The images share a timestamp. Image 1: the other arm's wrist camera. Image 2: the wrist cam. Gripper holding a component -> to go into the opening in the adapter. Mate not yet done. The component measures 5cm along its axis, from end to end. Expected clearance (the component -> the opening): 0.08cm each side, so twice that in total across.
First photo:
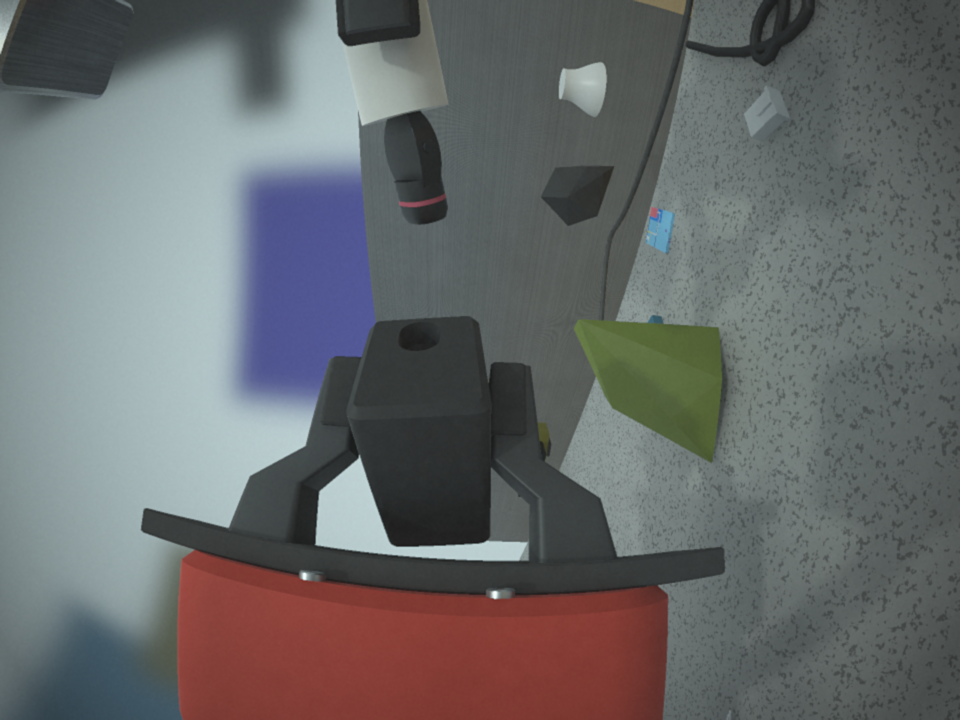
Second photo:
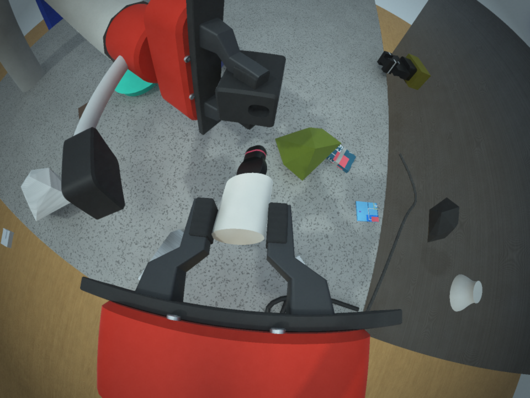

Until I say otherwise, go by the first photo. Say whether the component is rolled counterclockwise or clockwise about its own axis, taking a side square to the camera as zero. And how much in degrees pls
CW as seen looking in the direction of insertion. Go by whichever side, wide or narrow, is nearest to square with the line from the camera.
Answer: counterclockwise, 27.5°
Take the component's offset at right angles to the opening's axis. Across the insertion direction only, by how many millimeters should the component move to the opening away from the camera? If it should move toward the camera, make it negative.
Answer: -3.4 mm
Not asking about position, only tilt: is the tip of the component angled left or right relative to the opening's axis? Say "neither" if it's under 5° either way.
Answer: right
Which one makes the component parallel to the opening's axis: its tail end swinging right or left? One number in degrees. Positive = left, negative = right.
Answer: -9.0
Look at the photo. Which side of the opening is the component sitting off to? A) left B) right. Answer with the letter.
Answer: B
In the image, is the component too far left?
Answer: No
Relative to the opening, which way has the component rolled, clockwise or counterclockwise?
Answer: counterclockwise
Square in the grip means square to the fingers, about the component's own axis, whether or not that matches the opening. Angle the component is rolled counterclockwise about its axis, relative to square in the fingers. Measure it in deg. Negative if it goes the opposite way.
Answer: 28.7
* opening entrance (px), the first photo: (419, 335)
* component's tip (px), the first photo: (426, 218)
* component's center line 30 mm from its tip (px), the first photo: (395, 80)
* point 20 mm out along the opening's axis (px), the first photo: (411, 253)
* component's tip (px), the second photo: (256, 150)
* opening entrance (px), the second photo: (258, 111)
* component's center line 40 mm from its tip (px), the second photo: (241, 216)
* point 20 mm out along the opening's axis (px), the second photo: (252, 136)
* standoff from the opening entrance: 26.3 mm
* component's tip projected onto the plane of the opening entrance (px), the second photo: (264, 116)
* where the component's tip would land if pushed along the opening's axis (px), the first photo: (434, 326)
